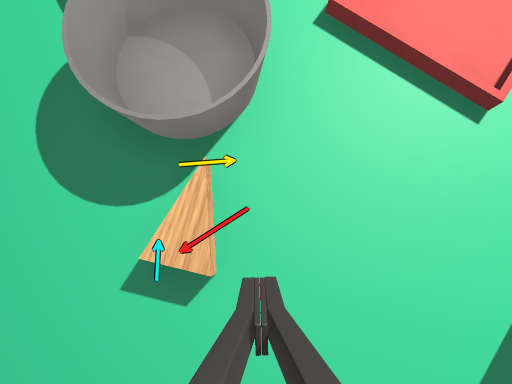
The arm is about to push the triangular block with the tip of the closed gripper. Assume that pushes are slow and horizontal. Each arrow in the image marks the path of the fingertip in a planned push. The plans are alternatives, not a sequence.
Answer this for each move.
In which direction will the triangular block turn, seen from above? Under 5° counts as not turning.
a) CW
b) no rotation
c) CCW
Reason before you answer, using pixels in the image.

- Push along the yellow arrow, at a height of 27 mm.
Center of mass: (189, 230)
Path: (180, 164) to (233, 160)
Looking along the push, its line passes 55 mm left of the center of mass.
Pushing on the left turns it clockwise.
Answer: a

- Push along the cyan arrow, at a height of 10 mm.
Center of mass: (189, 230)
Path: (156, 279) to (158, 241)
Looking along the push, its line passes 28 mm left of the center of mass.
Pushing on the left turns it clockwise.
Answer: a
